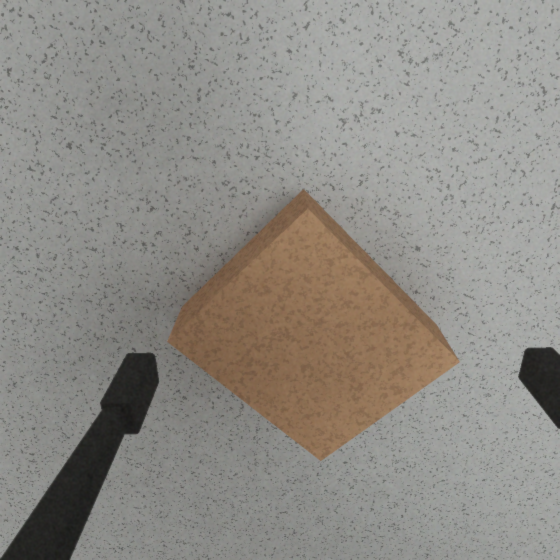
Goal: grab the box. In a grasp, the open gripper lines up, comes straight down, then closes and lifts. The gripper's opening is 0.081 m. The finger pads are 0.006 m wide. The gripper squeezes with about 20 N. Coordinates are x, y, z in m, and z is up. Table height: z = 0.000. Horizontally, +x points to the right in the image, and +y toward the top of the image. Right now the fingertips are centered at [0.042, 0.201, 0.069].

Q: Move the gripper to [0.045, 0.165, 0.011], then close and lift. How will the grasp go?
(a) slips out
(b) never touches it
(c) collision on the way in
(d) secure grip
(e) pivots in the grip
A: c

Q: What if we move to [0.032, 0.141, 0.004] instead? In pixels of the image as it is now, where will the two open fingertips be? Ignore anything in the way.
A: [189, 395] and [387, 393]
